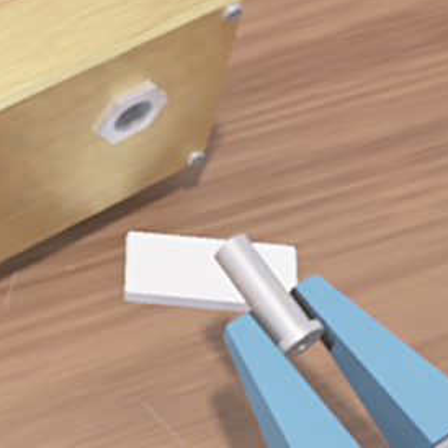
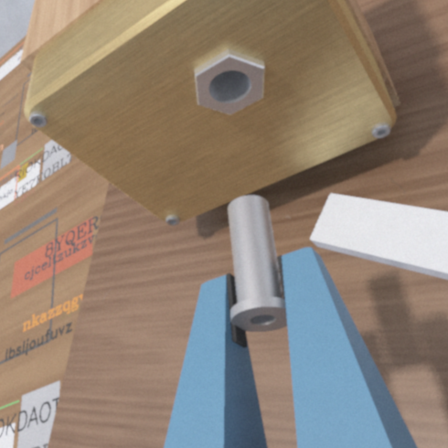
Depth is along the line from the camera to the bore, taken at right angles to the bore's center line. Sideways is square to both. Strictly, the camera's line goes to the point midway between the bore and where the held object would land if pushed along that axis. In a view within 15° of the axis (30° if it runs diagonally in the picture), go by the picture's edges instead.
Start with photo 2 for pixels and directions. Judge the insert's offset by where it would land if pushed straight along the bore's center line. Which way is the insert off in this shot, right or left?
It's off to the right.
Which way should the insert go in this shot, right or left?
It should go left.
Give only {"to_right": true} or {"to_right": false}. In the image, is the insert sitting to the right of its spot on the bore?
{"to_right": true}
